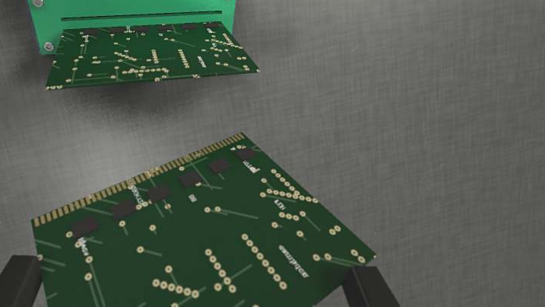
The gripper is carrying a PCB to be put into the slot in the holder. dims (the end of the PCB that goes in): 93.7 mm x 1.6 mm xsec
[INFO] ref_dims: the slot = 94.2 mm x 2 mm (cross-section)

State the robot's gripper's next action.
Swing the PCB's back end 19° left and 2° closer to the camera, pivoting on its leading end. Move the PCB 11 mm right and 33 mm closer to the camera. Then guide it straight in.

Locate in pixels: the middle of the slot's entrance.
[145, 15]

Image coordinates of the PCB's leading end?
[152, 170]

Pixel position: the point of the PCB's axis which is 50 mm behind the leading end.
[222, 279]

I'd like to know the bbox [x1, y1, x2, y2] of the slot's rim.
[64, 10, 219, 21]

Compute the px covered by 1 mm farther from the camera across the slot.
1.7

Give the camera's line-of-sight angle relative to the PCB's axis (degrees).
51°

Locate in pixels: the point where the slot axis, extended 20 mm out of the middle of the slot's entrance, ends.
[148, 28]

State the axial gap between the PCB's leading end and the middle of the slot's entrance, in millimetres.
89 mm

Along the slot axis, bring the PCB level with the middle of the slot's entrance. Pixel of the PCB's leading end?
[136, 68]
